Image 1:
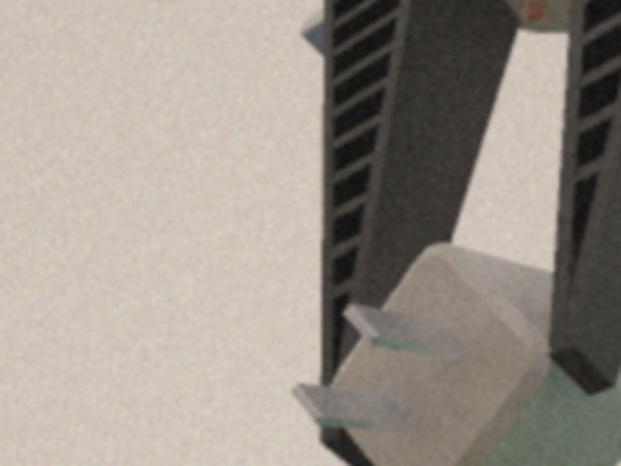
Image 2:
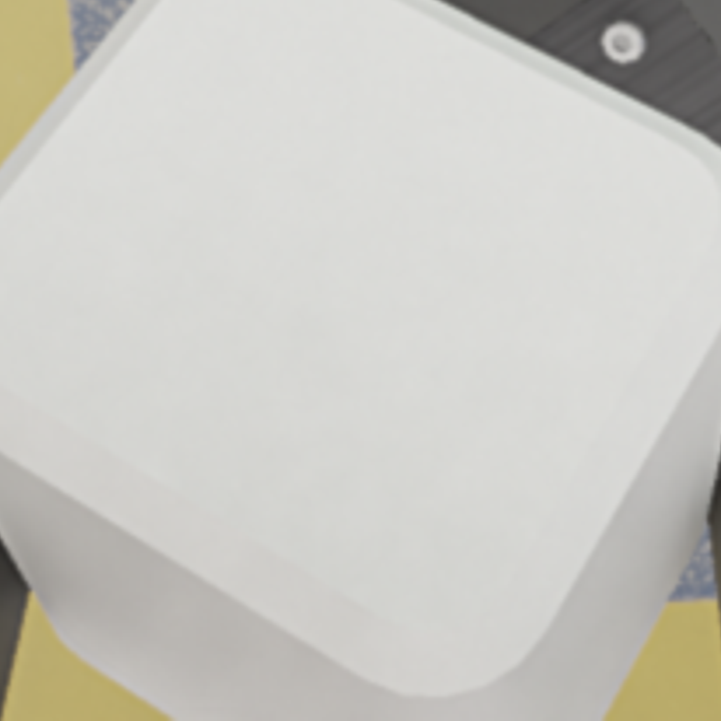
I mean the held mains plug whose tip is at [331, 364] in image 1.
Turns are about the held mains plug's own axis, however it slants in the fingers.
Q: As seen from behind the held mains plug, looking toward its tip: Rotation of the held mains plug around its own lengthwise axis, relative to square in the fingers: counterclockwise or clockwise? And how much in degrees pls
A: Clockwise, 31°
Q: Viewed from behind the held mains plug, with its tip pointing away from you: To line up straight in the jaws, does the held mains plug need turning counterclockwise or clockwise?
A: Counterclockwise
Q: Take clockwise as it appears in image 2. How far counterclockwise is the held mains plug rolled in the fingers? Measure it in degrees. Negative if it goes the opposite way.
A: -31
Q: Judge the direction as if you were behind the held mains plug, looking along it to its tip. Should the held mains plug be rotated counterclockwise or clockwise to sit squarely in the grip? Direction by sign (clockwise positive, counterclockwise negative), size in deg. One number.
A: -31
